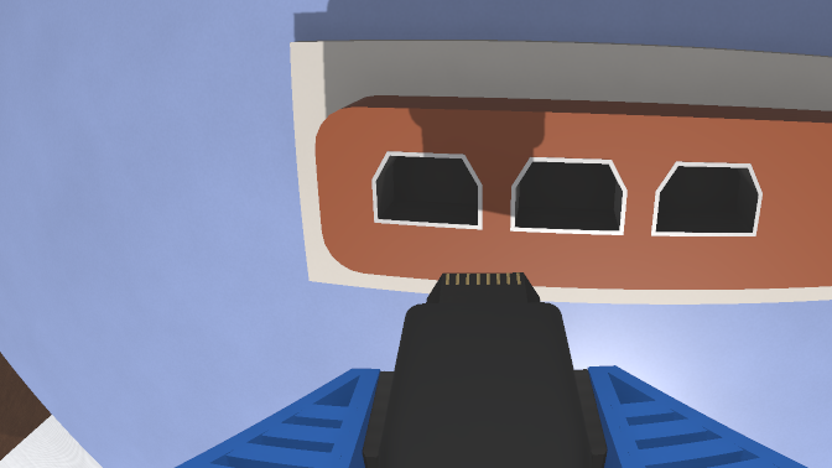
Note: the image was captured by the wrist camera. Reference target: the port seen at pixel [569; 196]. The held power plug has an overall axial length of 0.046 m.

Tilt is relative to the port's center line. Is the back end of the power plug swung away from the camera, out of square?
Yes

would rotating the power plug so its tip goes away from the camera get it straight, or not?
yes

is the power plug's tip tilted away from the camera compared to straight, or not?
no

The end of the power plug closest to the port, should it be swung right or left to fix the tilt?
It should be swung right.

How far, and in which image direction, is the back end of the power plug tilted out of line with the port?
7.8° to the right

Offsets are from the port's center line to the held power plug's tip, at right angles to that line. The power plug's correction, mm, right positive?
13 mm

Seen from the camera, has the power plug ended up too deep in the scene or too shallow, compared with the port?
Too deep
